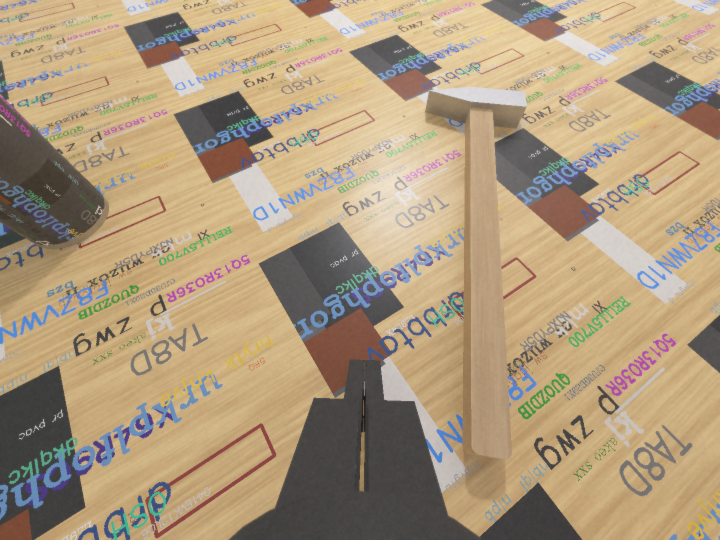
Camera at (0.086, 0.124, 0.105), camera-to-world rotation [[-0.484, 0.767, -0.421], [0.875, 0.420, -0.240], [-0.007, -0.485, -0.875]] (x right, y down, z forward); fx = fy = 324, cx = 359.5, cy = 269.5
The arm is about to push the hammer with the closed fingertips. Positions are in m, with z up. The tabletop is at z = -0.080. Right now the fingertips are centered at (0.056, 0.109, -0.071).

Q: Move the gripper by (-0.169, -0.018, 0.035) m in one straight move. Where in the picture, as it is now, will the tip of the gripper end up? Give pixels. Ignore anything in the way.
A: (463, 123)

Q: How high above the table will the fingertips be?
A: 0.044 m

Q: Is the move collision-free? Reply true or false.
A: true
